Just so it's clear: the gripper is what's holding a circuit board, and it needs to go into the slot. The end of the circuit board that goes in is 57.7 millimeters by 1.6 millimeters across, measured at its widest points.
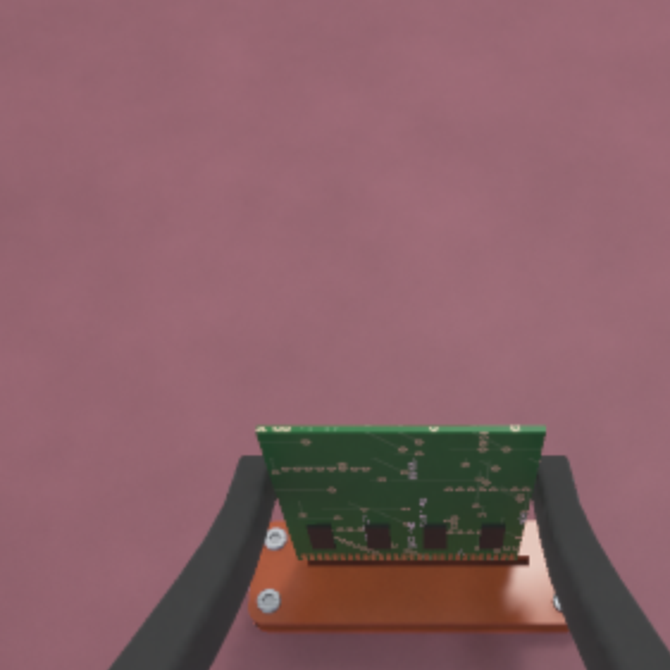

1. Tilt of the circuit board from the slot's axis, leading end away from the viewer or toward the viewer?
Toward

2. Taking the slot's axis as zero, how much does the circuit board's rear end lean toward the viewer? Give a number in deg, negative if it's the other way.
-2

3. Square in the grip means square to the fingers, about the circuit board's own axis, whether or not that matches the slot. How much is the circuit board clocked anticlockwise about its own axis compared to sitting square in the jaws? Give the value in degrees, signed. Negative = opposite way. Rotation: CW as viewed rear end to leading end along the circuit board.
0

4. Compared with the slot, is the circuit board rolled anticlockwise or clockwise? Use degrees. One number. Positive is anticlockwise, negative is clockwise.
0

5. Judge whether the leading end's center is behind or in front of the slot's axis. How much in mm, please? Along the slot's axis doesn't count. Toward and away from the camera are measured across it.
0.1 mm behind
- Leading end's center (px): (407, 557)
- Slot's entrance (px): (418, 561)
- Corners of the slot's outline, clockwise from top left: (308, 555), (528, 555), (529, 566), (307, 566)
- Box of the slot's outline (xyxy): [307, 555, 529, 566]
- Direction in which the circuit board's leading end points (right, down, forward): [0.00, 0.58, 0.81]
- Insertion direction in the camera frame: [0.00, 0.55, 0.83]
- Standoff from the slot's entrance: 2.3 mm
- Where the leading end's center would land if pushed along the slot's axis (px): (407, 560)
